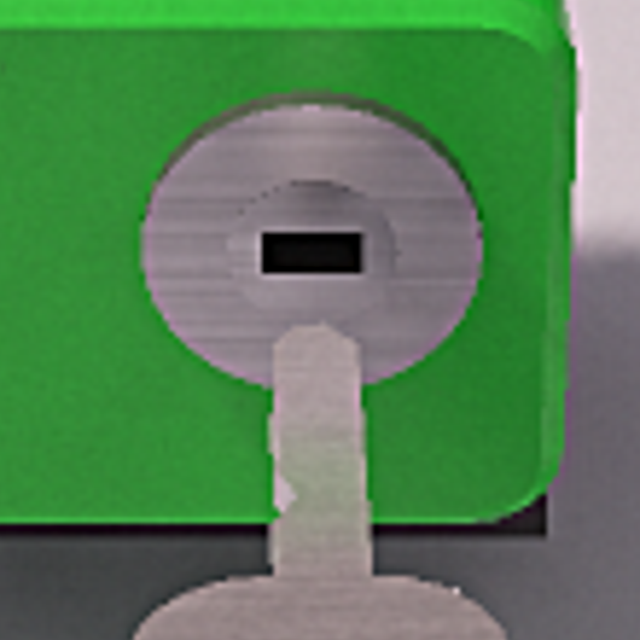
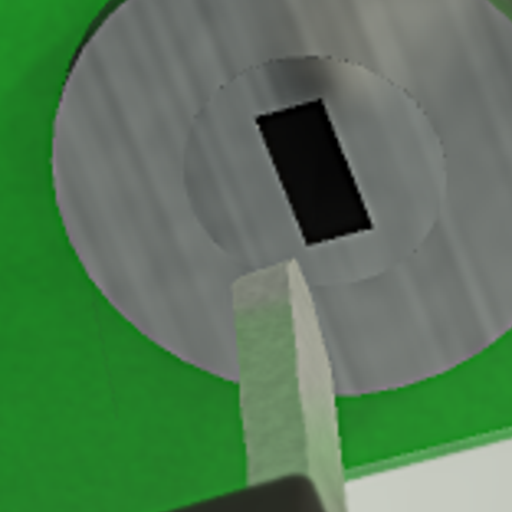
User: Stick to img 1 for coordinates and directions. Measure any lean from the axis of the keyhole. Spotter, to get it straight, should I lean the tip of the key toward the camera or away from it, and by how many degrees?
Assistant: Toward the camera, 8°
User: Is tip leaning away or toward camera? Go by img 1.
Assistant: away
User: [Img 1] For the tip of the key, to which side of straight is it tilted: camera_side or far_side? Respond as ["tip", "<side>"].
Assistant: ["tip", "far_side"]
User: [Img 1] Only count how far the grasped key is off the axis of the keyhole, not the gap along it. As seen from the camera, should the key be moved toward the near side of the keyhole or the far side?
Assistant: near
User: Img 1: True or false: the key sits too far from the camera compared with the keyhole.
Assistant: True
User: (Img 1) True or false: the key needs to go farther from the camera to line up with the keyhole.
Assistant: False
